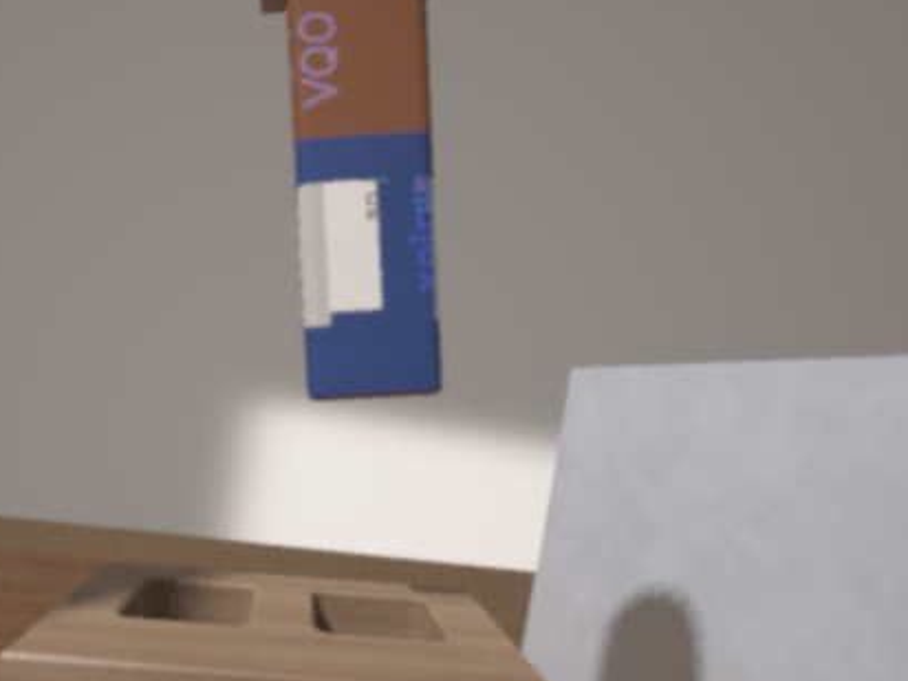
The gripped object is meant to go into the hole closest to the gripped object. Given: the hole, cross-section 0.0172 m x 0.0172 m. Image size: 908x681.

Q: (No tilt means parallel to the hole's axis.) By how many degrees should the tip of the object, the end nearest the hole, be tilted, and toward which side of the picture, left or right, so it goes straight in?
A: 7° to the left
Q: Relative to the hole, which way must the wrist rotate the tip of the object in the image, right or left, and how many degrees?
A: Left, 7 degrees
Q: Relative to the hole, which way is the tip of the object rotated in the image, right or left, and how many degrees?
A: Right, 7 degrees
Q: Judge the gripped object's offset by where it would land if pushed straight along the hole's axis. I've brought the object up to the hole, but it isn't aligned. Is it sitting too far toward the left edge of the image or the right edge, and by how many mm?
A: The left edge, 3.1 mm
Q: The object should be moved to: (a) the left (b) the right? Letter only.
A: b
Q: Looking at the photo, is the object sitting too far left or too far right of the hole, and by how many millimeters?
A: Too far left, 3.1 mm
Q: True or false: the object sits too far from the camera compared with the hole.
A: False
